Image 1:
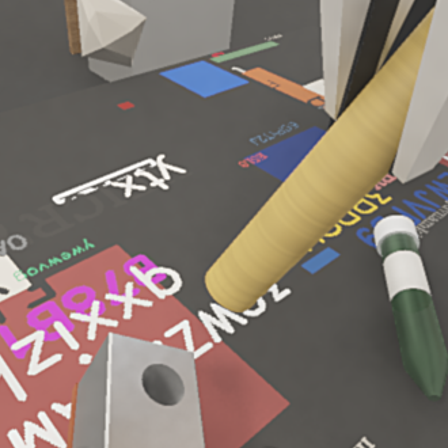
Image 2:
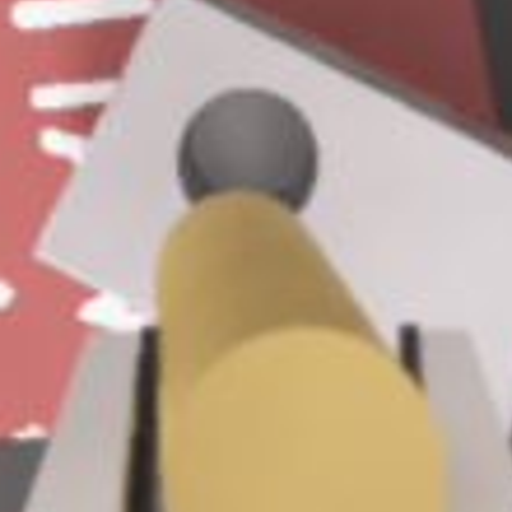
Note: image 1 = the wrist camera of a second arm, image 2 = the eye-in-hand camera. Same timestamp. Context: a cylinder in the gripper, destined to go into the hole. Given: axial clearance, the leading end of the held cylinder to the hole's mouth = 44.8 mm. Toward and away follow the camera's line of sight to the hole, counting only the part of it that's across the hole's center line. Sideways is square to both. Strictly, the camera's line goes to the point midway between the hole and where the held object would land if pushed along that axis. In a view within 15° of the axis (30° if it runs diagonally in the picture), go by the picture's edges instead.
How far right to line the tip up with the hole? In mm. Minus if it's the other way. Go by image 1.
2.0
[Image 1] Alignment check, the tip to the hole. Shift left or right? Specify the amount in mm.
right, 2.0 mm
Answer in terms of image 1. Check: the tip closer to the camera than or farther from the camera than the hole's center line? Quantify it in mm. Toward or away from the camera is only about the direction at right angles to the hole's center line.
closer, 3.6 mm
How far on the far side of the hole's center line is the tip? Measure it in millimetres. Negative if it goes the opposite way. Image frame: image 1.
-3.6
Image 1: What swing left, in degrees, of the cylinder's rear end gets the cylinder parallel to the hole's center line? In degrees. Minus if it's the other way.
4
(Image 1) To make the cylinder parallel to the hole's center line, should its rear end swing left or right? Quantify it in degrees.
left, 4 deg
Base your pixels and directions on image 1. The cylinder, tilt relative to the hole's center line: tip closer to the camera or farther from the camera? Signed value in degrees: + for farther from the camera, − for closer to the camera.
1
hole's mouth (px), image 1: [163, 384]
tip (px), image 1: [229, 289]
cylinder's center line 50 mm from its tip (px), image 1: [390, 117]
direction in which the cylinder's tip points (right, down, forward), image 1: [-0.48, 0.63, 0.61]
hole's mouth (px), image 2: [248, 161]
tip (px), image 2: [238, 280]
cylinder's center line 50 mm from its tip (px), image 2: [281, 410]
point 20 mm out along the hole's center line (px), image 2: [244, 185]
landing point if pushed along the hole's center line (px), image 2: [247, 205]
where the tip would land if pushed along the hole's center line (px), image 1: [152, 387]
